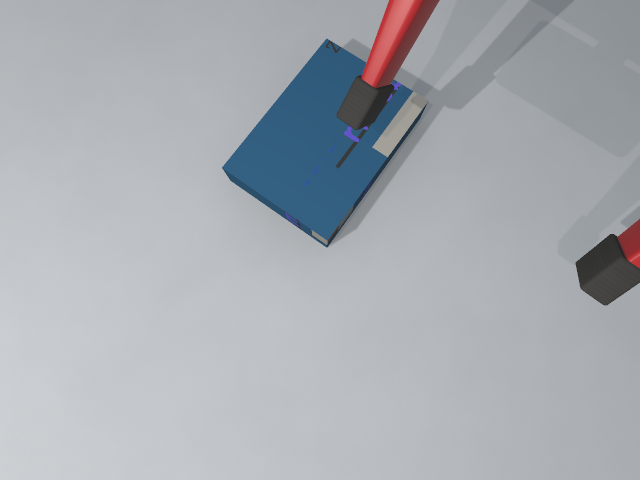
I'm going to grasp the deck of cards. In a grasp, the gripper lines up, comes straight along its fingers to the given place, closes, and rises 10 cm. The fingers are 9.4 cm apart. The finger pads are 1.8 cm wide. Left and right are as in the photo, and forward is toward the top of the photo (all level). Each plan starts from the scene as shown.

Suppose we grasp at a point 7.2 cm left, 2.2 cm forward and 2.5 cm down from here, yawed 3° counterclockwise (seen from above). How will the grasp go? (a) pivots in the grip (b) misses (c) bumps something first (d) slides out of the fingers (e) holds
b

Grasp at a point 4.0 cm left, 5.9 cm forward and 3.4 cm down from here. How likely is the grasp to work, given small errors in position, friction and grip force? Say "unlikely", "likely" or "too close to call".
too close to call

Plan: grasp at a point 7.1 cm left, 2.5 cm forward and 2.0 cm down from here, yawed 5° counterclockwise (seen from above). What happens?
The fingers miss it, and close on air.

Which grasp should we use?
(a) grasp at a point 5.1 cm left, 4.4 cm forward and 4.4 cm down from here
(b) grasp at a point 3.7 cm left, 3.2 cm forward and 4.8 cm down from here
(a)

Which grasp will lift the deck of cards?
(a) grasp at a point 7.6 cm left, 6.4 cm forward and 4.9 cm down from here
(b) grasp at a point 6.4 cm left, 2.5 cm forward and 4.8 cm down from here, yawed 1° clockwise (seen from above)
(b)

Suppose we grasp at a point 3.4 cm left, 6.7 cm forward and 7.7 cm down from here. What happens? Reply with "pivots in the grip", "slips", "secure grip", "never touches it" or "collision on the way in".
collision on the way in
